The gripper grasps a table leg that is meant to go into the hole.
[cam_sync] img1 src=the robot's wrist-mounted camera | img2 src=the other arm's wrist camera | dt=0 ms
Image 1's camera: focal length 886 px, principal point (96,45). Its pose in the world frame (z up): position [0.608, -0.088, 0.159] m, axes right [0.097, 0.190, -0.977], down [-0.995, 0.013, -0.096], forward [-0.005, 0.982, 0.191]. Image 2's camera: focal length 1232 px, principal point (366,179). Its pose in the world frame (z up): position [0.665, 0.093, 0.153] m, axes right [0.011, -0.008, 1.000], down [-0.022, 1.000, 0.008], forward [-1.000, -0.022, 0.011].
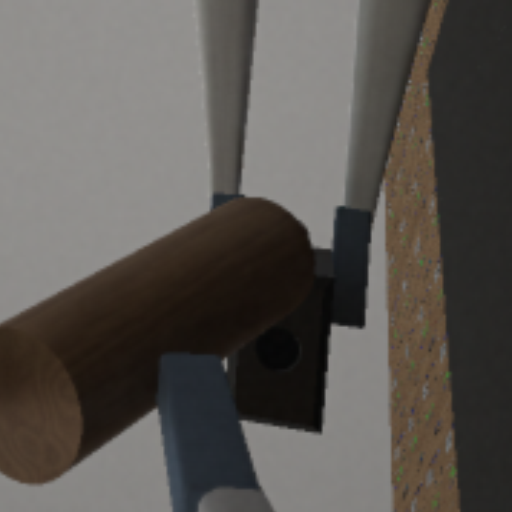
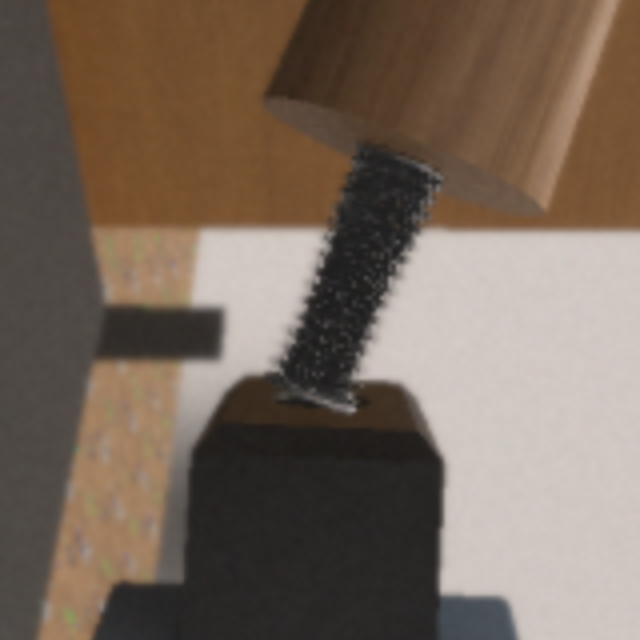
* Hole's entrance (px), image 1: (278,349)
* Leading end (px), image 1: (292,235)
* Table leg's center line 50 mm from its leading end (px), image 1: (185,300)
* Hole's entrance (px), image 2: (320,399)
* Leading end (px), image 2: (307,395)
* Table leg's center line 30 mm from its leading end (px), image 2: (448,42)
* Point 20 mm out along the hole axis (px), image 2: (330,197)
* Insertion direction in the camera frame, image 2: [-0.05, 1.00, -0.02]
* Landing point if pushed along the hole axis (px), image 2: (304,453)
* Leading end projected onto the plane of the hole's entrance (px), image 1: (292,231)
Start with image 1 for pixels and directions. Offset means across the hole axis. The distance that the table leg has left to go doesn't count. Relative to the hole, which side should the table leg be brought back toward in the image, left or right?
Left
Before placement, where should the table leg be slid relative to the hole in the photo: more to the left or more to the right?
It should be slid more to the left.
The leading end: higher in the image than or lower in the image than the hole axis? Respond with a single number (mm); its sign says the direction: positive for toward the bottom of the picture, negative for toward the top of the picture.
-26.2
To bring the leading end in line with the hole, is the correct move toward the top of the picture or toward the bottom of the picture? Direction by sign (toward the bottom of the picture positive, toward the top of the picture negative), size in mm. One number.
26.2
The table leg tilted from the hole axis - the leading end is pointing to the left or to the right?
Right
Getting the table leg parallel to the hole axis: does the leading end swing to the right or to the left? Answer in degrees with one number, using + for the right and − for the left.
-19
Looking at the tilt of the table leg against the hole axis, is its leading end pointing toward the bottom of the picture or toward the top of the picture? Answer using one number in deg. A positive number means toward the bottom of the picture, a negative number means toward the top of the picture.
-3
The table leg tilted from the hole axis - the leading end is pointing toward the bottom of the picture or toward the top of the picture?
Up
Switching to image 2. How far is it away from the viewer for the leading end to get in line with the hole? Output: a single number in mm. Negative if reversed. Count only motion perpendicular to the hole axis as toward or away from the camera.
26.4
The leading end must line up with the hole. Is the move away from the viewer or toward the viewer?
Away
